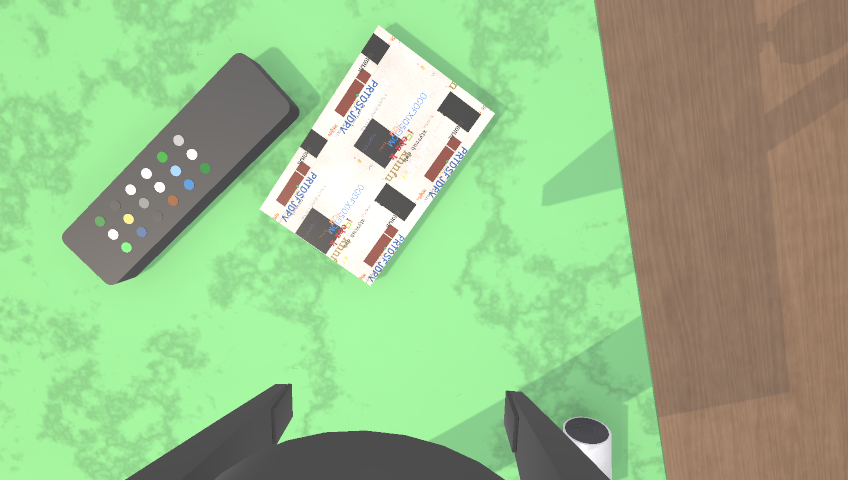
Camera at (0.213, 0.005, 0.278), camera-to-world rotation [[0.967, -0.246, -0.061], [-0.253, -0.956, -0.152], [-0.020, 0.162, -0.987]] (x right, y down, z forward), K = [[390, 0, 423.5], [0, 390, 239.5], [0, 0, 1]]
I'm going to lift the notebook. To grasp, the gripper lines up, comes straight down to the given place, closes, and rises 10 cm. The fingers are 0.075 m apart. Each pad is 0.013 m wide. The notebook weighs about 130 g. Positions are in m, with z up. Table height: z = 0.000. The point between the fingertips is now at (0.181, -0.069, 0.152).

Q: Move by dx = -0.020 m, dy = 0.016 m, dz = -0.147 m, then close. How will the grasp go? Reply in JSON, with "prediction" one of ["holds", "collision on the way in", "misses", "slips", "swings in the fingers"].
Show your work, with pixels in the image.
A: Open fingertips: (331, 270) and (435, 273)
Their height above the table: 0.005 m
Way in: clear.
The fingers overlap it by 0.007 m from their tips.
They meet a corner or a slope.
That's too steep for friction to hold.
Answer: {"prediction": "slips"}
